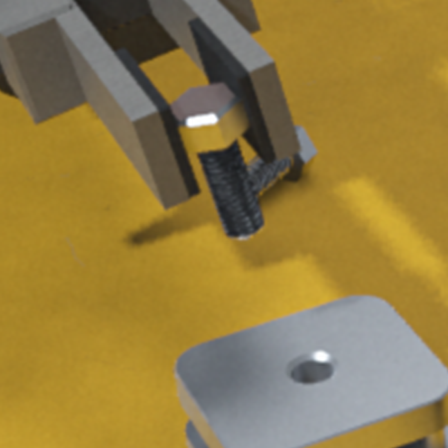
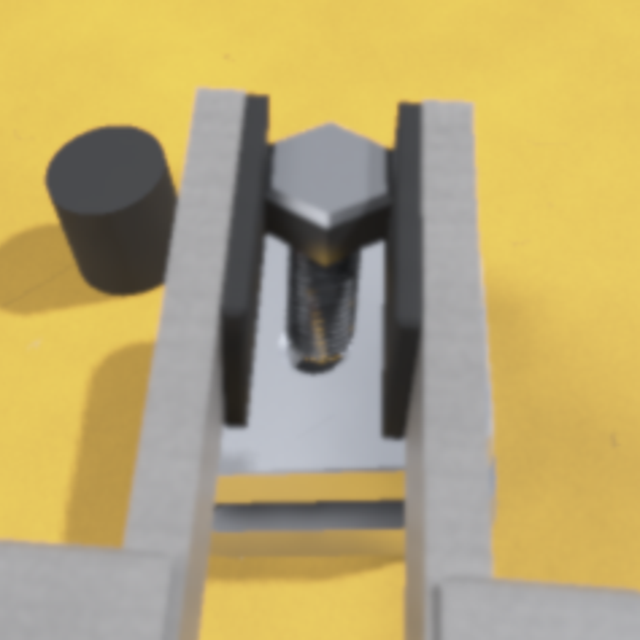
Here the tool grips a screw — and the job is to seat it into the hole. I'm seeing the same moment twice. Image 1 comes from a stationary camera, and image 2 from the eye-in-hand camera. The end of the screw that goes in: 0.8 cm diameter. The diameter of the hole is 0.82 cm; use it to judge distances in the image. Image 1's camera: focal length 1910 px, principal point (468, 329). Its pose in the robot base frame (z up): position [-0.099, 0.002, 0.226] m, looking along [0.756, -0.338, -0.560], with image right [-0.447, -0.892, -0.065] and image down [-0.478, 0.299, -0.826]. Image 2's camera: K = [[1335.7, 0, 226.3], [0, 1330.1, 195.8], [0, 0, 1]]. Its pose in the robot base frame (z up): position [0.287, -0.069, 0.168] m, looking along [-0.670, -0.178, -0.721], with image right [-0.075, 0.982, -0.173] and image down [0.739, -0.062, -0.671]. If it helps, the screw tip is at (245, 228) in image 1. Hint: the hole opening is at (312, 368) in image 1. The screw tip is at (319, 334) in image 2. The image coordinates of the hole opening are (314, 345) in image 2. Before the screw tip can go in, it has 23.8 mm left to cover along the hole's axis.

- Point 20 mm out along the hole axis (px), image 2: (294, 250)
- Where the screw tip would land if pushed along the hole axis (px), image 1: (261, 333)
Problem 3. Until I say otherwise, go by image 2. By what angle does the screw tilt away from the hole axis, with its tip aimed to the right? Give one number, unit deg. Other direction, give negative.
-9
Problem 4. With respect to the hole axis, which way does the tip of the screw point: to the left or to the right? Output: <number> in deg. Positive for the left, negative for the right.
+9
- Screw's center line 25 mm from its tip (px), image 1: (206, 115)
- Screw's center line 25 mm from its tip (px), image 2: (328, 186)
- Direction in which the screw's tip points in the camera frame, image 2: [0.02, 0.67, 0.74]
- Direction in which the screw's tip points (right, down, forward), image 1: [0.21, 0.77, 0.60]
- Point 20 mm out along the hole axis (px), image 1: (299, 278)
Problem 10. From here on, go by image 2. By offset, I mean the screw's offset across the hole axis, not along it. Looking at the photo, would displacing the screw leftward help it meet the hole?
Yes
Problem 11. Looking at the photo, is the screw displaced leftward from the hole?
No
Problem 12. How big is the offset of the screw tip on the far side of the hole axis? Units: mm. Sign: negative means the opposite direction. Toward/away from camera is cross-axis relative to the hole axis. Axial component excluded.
-16
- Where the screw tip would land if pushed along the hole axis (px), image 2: (342, 446)
